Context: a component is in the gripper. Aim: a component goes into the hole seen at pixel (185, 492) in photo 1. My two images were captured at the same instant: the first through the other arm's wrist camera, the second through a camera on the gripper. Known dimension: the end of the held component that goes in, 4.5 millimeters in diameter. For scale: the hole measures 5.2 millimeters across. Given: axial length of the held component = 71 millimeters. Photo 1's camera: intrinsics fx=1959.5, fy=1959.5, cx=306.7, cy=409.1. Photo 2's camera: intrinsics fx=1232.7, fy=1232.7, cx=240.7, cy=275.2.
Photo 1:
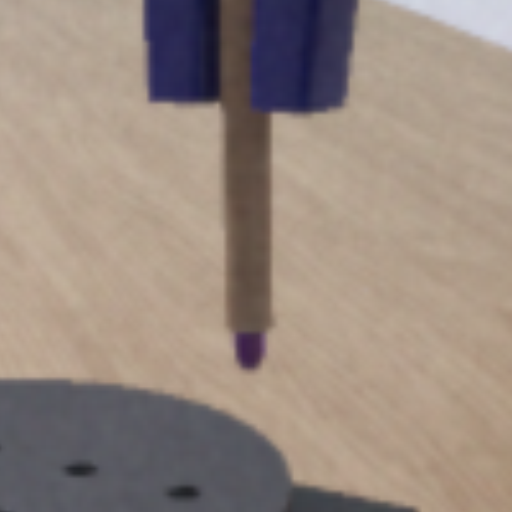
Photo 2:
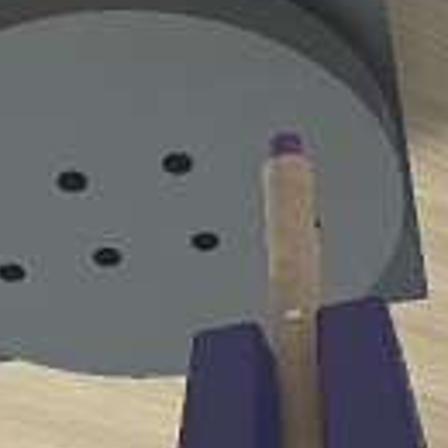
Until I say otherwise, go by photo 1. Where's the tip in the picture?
(250, 368)

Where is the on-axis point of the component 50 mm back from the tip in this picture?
(244, 25)

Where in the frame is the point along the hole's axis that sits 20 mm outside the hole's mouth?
(181, 359)

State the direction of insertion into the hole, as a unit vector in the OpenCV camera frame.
[0.01, 0.94, 0.34]

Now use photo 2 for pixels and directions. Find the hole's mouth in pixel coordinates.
(286, 145)

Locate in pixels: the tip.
(284, 139)

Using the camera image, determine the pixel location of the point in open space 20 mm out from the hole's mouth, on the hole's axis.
(293, 237)

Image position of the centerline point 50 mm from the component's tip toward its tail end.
(306, 427)

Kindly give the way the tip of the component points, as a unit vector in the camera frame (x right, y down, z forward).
[-0.03, -0.77, 0.64]

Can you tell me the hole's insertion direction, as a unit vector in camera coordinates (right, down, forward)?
[-0.03, -0.77, 0.64]

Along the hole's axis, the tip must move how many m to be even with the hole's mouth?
0.014 m

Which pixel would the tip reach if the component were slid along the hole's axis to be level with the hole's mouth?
(279, 74)

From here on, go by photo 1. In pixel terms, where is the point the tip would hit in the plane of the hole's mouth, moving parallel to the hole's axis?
(251, 459)

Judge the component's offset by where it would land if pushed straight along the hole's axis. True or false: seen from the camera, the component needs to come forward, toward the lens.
True

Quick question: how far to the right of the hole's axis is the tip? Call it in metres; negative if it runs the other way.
+0.010

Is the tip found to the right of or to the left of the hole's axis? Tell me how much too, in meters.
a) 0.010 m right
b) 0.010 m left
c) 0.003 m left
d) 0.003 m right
a
